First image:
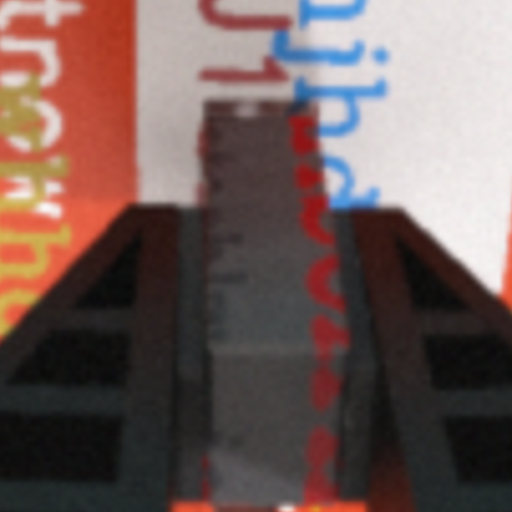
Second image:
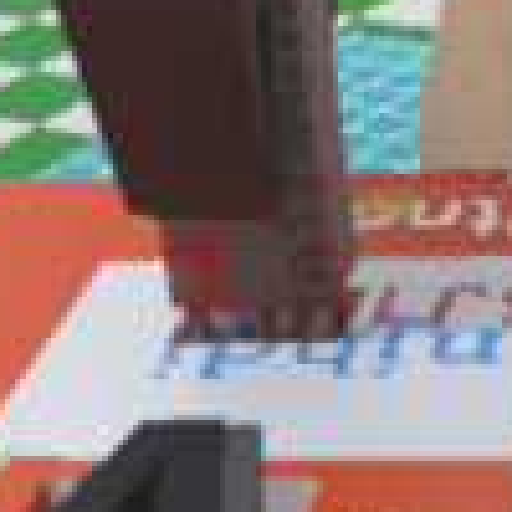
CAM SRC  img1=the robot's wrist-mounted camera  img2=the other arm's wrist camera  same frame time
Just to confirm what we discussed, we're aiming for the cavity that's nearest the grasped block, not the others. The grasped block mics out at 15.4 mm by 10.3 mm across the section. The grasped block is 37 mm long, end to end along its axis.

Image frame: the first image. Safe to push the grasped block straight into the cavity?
Yes. It's lined up and straight, so guide it straight in.
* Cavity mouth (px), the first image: [258, 175]
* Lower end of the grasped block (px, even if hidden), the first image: [259, 187]
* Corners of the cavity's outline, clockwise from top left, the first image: [201, 97], [320, 99], [312, 247], [199, 246]
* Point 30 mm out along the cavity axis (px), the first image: [269, 358]
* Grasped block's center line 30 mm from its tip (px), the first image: [271, 377]
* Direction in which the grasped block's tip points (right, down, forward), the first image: [-0.03, -0.40, 0.92]
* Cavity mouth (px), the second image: [268, 315]
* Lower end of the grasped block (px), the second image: [267, 286]
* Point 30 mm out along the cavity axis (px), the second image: [223, 2]
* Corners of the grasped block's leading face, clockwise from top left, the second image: [205, 266], [354, 263], [333, 308], [178, 310]
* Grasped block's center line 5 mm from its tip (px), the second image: [260, 236]
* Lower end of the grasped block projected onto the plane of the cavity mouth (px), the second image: [271, 315]
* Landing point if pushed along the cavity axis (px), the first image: [258, 172]
